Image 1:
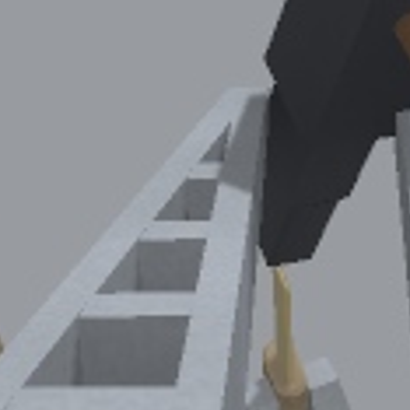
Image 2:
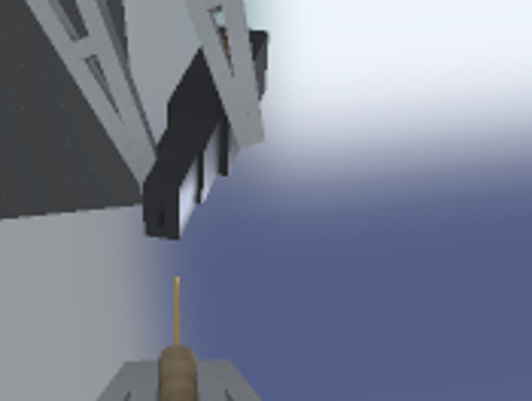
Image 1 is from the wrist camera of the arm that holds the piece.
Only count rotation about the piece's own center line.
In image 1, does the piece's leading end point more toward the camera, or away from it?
away

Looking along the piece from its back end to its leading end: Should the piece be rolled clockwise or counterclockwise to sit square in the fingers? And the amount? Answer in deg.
clockwise, 23 degrees

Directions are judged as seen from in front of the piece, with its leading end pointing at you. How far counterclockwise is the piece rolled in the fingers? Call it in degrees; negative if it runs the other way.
-23

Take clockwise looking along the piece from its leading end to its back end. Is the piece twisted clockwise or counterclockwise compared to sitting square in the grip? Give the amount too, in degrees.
clockwise, 23 degrees
